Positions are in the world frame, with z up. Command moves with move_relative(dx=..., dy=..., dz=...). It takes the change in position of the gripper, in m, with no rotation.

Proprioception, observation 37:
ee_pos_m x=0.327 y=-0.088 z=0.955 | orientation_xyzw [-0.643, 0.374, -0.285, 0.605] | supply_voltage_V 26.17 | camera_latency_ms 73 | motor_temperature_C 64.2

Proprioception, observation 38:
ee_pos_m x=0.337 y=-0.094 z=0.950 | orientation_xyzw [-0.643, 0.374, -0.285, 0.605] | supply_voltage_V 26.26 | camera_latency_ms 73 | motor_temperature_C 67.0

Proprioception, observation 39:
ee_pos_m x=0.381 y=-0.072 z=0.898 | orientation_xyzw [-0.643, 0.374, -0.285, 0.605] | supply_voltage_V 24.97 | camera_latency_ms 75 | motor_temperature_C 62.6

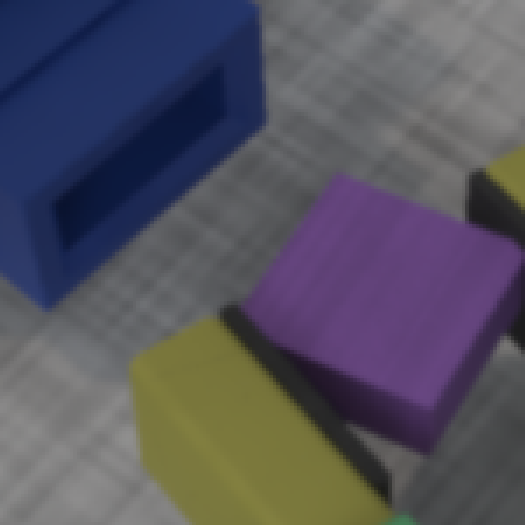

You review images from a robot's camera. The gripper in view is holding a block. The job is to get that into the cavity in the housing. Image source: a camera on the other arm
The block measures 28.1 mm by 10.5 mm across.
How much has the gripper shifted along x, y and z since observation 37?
x=0.054 y=0.016 z=-0.057
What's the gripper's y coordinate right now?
-0.072 m
